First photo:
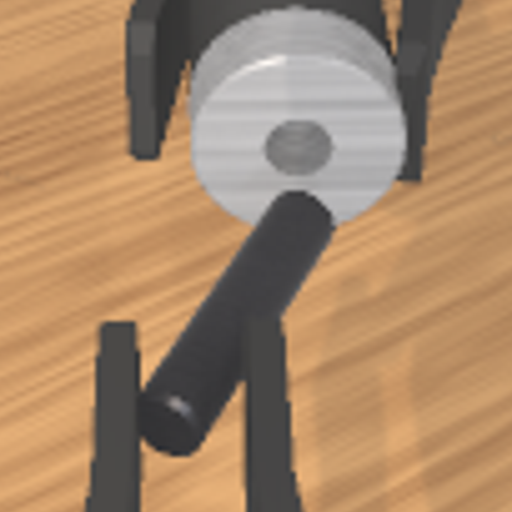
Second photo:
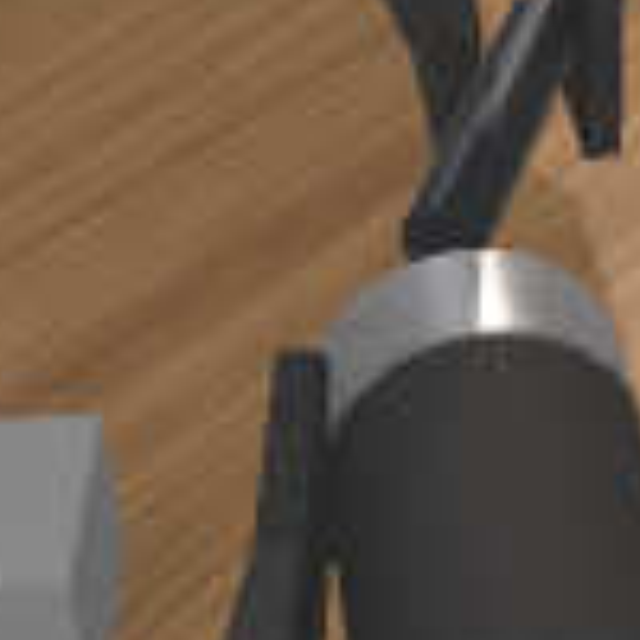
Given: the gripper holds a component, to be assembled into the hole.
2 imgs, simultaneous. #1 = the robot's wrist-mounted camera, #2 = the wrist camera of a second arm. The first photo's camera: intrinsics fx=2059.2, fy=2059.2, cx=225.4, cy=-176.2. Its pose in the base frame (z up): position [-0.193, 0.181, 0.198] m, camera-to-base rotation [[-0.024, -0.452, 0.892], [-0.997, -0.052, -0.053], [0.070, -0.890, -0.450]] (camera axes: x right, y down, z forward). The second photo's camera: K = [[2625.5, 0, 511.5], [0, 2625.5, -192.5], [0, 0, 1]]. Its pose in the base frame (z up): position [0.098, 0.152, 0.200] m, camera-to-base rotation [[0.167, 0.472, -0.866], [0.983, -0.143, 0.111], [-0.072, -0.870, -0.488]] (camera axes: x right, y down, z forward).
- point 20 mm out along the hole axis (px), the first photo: (311,286)
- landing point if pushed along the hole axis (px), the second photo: (465,358)

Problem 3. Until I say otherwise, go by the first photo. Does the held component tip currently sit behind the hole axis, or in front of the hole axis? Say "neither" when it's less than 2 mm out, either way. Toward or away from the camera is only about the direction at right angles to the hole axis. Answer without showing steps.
neither
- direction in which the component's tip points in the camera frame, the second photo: [-0.27, 0.47, -0.84]

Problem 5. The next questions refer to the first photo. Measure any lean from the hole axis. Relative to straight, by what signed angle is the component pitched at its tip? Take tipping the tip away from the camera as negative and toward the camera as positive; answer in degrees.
-3°

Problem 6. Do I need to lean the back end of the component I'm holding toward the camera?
No.
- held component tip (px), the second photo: (439,248)

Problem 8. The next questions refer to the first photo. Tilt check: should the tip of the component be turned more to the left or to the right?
left

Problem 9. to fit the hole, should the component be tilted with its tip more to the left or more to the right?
left

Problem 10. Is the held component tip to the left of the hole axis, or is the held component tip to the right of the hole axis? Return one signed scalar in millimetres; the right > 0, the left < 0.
0.0
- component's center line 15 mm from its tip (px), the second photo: (498,124)
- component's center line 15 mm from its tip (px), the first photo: (237,317)
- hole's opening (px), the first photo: (298,147)
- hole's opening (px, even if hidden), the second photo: (463,370)
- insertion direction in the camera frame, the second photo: [0.17, 0.47, -0.86]
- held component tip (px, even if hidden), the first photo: (304,216)
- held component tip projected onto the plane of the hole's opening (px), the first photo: (297,139)
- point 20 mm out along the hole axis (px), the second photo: (421,188)
